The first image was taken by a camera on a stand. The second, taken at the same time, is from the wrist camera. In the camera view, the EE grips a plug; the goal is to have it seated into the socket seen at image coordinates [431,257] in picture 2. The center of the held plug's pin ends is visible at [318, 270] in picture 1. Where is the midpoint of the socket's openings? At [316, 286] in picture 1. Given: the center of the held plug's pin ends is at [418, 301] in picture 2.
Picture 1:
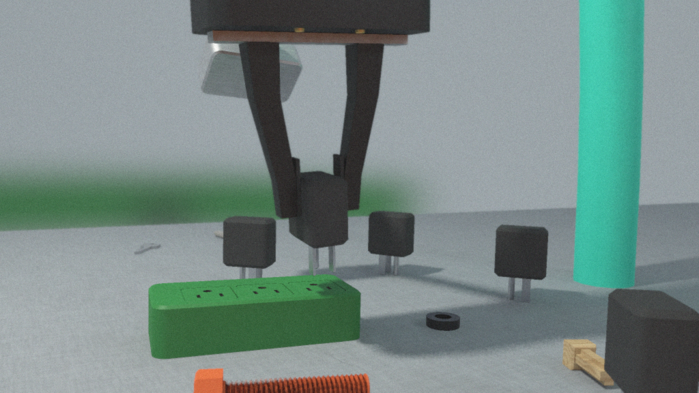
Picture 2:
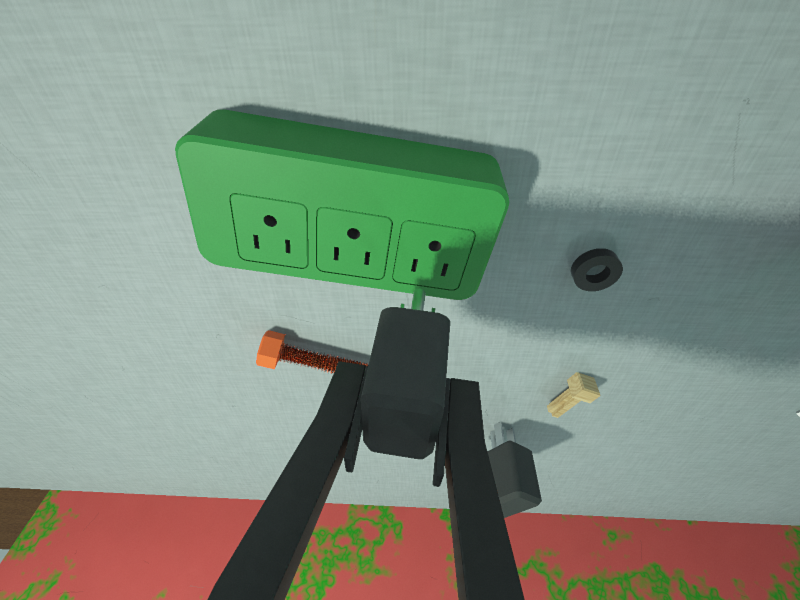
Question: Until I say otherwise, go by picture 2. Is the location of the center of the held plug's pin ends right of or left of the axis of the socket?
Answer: left
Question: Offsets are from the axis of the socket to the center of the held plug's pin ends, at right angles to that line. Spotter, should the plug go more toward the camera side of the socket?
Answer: Yes
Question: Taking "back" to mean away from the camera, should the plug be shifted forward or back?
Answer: forward
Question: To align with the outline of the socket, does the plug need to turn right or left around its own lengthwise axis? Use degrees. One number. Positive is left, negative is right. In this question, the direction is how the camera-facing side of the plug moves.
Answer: -5
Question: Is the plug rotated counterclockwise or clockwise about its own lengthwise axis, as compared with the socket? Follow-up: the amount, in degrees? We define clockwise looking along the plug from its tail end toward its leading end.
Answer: counterclockwise, 5 degrees
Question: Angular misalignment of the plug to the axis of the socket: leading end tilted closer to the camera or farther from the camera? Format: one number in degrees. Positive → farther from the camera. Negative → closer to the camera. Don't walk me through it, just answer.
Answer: -4
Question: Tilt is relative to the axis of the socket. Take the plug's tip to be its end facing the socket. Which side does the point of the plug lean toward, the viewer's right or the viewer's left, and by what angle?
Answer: The viewer's right, 5°
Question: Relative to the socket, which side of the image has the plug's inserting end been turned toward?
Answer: Right
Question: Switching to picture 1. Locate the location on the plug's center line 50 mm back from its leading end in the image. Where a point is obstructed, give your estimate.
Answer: [316, 187]
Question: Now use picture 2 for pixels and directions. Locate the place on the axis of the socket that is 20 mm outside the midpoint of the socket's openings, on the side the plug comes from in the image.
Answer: [432, 290]
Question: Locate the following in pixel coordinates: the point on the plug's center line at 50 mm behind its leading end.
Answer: [401, 415]
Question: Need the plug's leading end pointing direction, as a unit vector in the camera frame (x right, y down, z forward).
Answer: [0.14, -0.73, 0.67]
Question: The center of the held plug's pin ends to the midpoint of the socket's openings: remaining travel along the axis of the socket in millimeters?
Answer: 12.9 mm
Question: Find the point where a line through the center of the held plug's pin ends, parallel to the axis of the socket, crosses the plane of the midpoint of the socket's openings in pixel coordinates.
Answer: [419, 281]
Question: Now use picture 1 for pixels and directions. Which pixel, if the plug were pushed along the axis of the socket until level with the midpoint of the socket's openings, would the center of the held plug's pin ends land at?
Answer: [318, 292]
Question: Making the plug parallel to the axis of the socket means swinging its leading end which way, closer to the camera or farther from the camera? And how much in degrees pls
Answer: closer, 6 degrees
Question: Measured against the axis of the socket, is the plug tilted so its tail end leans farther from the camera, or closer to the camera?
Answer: closer
